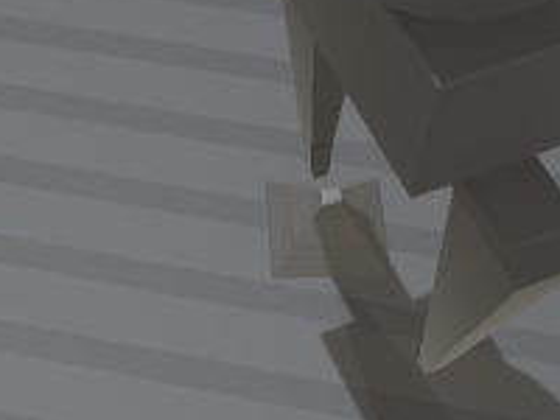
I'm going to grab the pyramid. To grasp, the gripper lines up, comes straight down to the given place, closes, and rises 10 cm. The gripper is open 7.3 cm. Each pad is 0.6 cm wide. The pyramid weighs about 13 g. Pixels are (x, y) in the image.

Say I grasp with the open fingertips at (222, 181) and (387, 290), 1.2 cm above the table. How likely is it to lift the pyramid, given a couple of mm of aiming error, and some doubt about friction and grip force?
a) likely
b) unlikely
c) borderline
b
